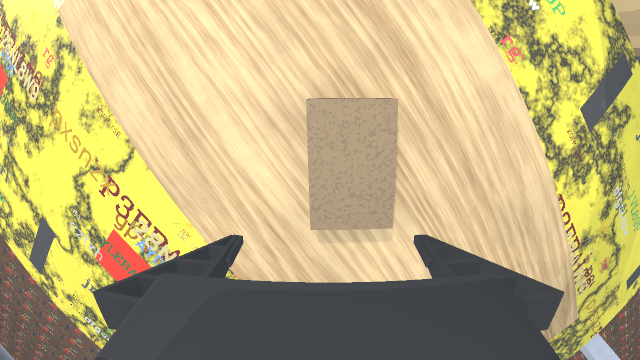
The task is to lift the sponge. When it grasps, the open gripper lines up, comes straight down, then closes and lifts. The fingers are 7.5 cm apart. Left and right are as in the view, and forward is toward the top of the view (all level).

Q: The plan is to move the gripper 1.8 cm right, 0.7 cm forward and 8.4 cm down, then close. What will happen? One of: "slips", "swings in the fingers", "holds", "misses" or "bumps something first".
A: misses

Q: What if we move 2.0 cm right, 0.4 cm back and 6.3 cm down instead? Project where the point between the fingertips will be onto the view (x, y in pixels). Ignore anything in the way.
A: (359, 198)

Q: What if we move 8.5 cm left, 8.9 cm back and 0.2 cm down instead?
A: (191, 353)

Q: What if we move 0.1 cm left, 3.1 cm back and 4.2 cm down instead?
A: (325, 252)

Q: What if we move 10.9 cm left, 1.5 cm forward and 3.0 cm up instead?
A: (71, 225)

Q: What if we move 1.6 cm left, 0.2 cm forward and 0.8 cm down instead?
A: (292, 228)

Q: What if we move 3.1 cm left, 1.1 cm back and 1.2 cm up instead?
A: (254, 275)

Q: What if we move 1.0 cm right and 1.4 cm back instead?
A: (349, 267)

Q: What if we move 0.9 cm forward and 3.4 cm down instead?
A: (328, 194)
